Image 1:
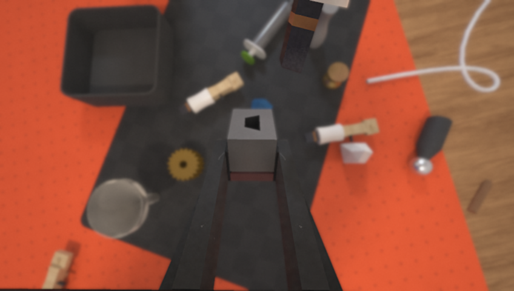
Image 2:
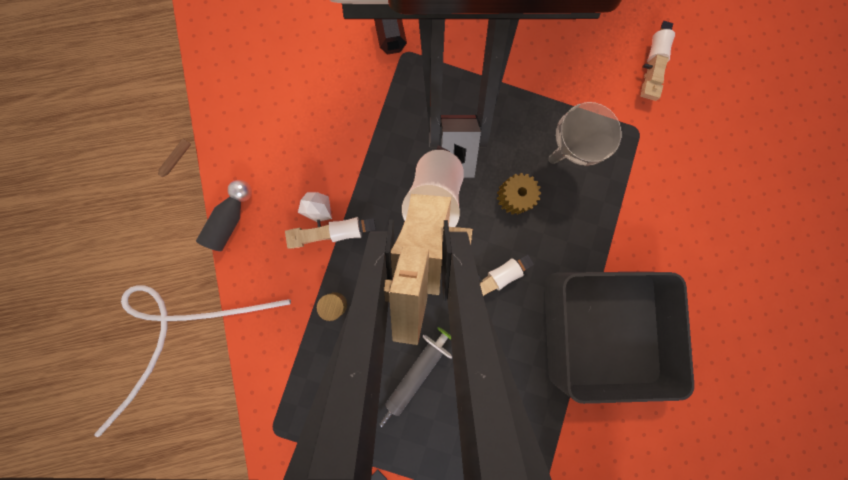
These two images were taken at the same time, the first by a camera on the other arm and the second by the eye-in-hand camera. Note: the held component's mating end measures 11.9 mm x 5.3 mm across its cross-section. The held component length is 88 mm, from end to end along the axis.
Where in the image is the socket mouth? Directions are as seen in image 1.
(252, 122)
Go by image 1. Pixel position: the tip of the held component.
(288, 65)
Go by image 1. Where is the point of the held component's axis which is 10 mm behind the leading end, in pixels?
(299, 26)
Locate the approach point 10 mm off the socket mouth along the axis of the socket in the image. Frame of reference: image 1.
(252, 100)
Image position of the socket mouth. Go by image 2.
(459, 155)
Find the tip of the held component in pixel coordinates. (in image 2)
(443, 158)
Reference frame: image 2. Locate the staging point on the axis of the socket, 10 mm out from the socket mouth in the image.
(461, 165)
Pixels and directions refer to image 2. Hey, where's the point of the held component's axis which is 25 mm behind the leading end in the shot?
(436, 185)
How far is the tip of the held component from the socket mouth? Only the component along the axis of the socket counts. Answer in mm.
26.7 mm
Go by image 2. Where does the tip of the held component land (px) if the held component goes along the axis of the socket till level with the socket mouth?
(440, 132)
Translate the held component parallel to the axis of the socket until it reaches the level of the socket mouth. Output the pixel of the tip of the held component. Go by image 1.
(280, 139)
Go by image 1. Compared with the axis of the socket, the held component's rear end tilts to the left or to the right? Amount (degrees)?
right, 9.3°
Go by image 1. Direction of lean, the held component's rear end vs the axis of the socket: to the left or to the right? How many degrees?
right, 9.3°
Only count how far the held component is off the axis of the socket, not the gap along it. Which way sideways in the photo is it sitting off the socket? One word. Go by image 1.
right
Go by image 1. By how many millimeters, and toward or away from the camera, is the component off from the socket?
11.8 mm toward the camera.
